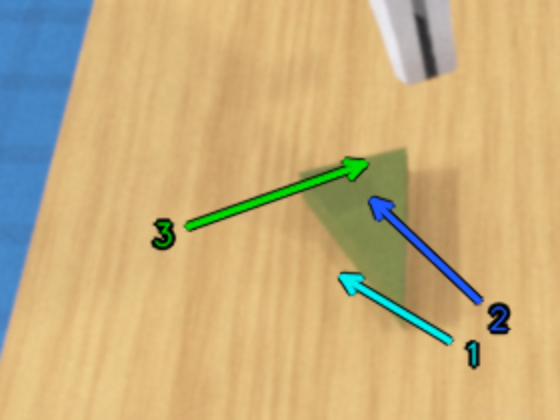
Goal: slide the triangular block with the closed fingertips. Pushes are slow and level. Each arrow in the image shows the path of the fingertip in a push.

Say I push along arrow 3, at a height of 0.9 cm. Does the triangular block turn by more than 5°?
Yes
